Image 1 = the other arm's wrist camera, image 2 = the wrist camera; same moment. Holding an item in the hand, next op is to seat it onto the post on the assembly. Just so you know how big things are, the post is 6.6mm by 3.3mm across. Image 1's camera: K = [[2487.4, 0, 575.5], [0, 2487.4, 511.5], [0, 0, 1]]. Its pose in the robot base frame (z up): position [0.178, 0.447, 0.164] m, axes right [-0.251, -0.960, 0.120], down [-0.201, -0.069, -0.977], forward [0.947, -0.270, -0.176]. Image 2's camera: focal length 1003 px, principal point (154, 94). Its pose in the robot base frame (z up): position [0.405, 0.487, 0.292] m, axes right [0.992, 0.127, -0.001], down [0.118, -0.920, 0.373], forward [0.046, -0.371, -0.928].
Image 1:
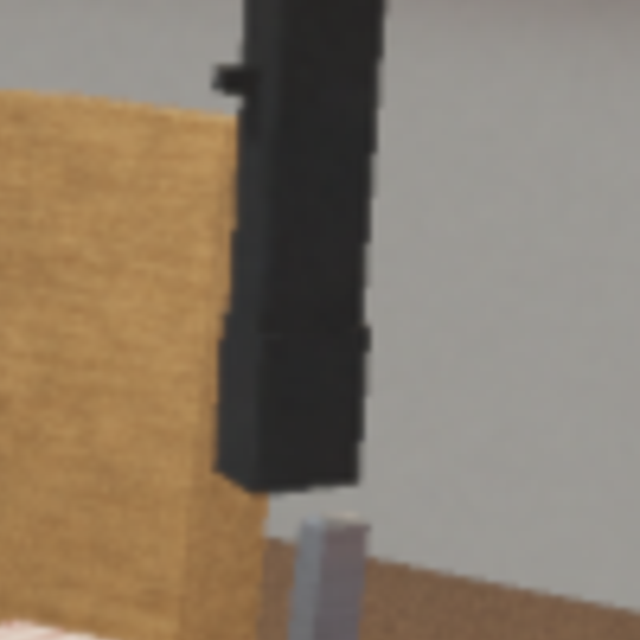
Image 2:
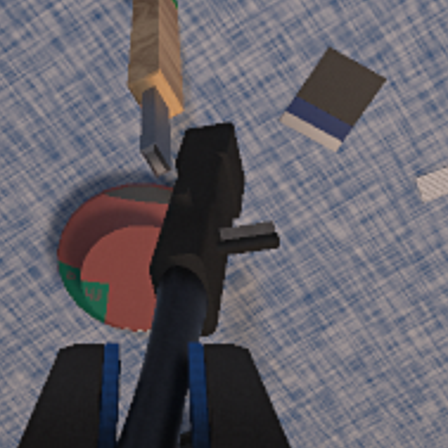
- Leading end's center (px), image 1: (286, 478)
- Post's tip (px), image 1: (336, 514)
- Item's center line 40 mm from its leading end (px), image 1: (310, 88)
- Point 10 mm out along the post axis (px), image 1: (346, 414)
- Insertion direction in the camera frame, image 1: [-0.12, 0.98, 0.18]
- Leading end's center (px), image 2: (215, 155)
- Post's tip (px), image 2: (155, 162)
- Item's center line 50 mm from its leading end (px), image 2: (187, 278)
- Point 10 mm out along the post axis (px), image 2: (155, 186)
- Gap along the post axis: 1.3 mm
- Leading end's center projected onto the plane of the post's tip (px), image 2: (215, 152)
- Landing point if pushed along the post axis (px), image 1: (285, 490)

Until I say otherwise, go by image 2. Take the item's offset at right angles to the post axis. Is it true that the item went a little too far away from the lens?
No

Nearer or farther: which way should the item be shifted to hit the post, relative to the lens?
Farther

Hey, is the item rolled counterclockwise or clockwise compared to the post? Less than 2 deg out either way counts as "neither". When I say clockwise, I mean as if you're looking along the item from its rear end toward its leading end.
Clockwise

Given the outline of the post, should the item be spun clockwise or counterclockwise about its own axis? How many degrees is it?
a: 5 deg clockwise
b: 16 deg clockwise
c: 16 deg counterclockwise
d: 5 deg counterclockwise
c

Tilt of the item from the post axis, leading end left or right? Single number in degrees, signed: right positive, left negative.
8

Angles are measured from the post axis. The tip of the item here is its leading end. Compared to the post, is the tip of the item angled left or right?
Right.

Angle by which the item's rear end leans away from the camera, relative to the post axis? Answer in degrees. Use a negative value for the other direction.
-5

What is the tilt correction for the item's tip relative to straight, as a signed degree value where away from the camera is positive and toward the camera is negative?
-5°

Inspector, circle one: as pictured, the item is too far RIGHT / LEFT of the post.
Right

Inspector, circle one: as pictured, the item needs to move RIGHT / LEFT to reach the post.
Left

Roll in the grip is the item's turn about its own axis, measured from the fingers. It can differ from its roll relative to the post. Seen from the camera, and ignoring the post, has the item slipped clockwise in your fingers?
No
